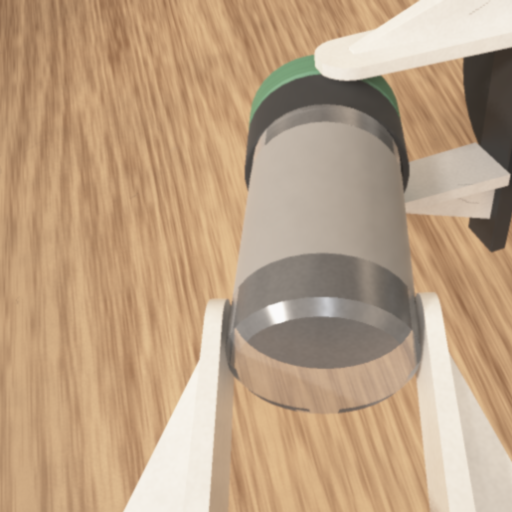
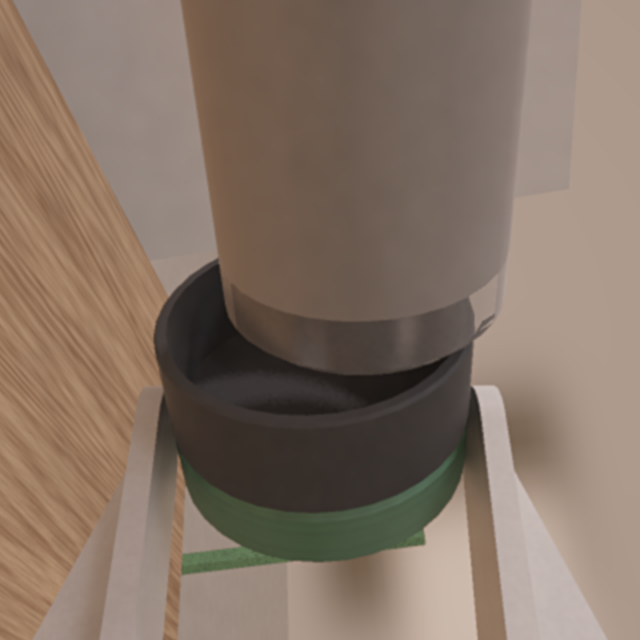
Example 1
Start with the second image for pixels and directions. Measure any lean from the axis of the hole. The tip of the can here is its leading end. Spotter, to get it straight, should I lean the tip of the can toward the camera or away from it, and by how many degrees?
Away from the camera, 2°

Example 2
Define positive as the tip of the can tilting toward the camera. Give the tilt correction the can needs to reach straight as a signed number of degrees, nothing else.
-2

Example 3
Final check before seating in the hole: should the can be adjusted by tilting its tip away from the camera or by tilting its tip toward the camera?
It should be adjusted by tilting its tip 2° away from the camera.

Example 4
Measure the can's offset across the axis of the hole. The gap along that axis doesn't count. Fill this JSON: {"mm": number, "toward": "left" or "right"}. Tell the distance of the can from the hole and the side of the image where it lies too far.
{"mm": 6.1, "toward": "right"}

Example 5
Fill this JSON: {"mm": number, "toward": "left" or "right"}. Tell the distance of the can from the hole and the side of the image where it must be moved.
{"mm": 6.1, "toward": "left"}
